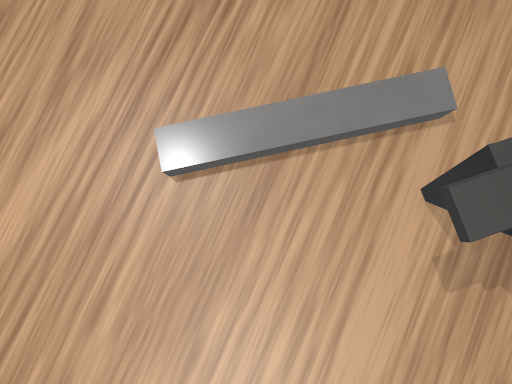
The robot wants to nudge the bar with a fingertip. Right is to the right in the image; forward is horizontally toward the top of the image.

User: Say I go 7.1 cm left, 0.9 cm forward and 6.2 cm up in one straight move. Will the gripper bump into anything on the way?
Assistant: No.
